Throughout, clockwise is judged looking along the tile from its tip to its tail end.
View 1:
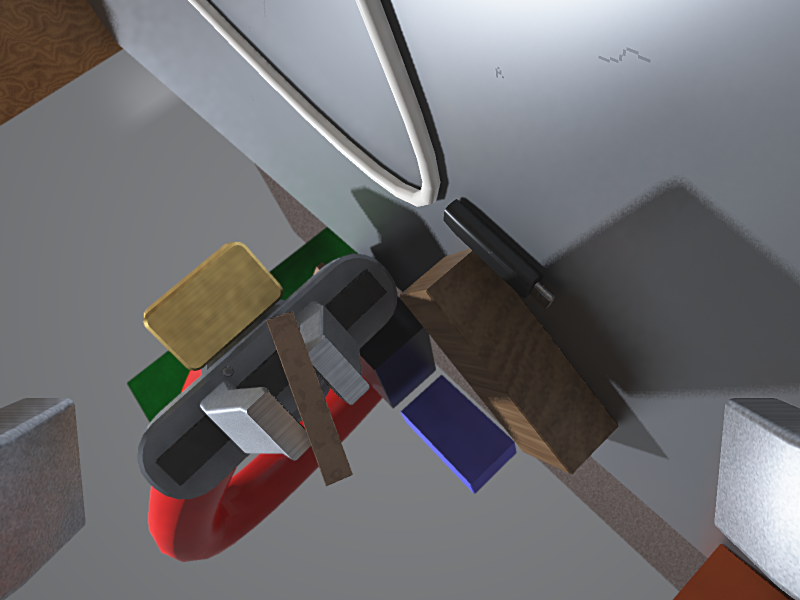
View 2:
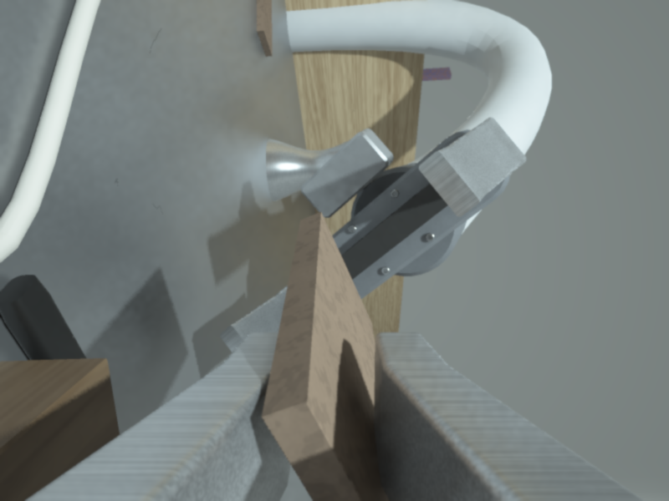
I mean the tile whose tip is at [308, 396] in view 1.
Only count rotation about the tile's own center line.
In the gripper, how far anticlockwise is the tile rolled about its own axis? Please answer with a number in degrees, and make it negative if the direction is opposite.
-23.1
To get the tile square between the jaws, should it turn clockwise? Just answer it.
No
